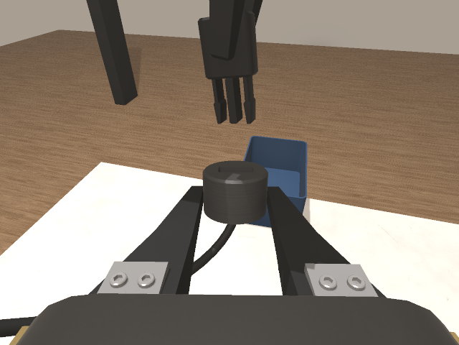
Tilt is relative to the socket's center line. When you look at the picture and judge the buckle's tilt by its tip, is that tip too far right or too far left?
The tip is too far right.
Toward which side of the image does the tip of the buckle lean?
Right
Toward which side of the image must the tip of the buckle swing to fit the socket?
Left
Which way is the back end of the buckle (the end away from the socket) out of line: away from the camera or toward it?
Toward it
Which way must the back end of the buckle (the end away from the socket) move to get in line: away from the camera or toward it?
Away from the camera
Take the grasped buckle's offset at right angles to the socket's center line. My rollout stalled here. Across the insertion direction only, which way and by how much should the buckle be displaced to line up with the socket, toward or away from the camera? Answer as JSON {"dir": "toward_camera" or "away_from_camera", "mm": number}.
{"dir": "away_from_camera", "mm": 8.7}
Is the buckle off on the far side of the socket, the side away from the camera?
No
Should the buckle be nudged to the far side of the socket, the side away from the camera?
Yes
